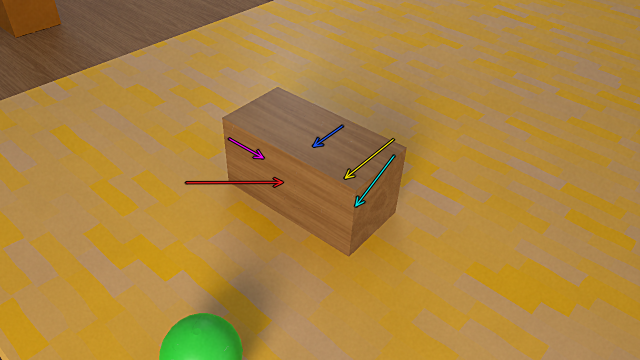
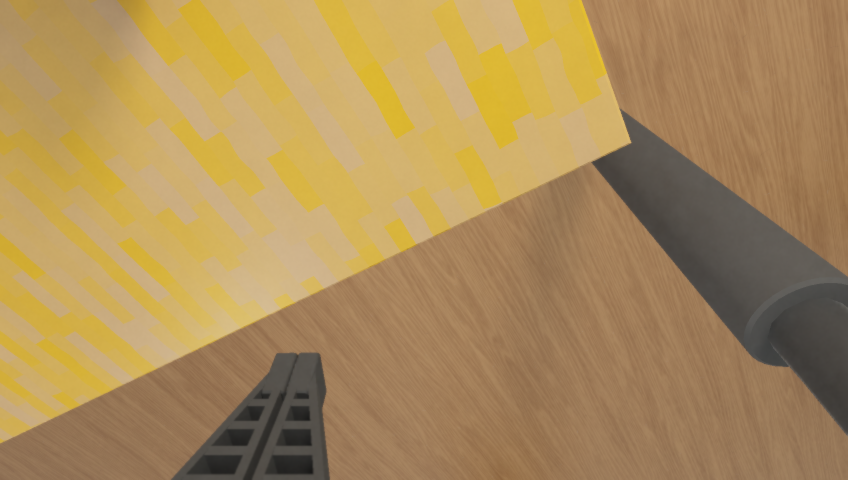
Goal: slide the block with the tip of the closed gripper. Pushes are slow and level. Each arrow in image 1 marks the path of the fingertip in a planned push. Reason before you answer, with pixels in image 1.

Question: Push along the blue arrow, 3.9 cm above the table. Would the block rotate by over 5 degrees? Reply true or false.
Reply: Center of mass: [310, 166]
Path: [342, 126] to [313, 146]
Looking along the push, its line passes 0.7 cm right of the center of mass.
Pushing on the right turns it counterclockwise.
Answer: true
